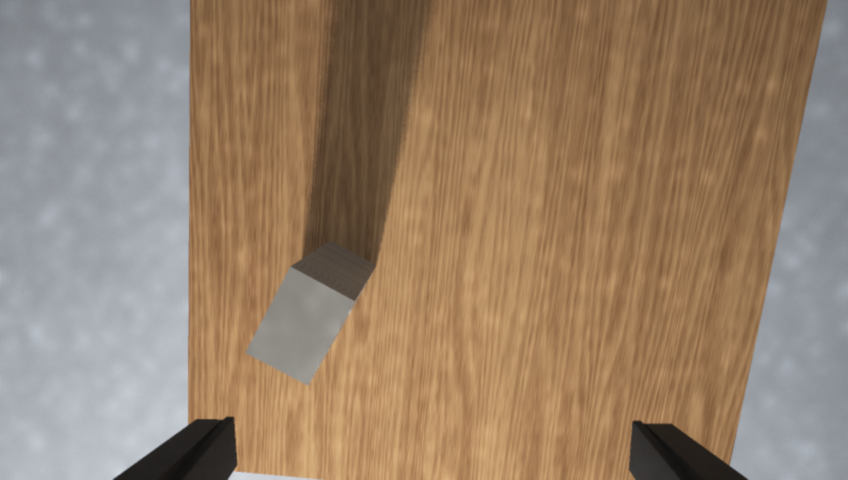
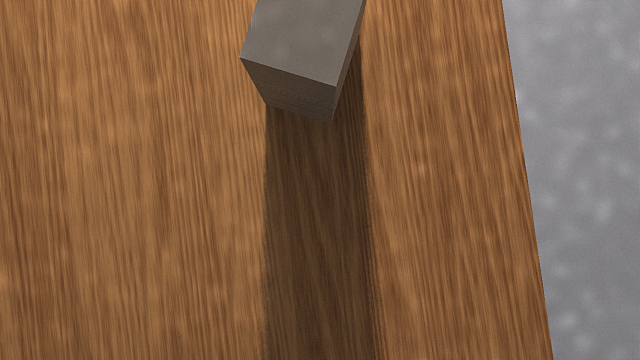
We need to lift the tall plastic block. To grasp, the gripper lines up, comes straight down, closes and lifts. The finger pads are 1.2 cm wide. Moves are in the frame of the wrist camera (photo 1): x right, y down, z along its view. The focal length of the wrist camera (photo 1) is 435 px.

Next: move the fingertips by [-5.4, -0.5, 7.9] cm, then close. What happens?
The fingers miss it, and close on air.

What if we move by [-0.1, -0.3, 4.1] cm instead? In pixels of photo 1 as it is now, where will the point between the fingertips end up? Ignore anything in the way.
[427, 372]
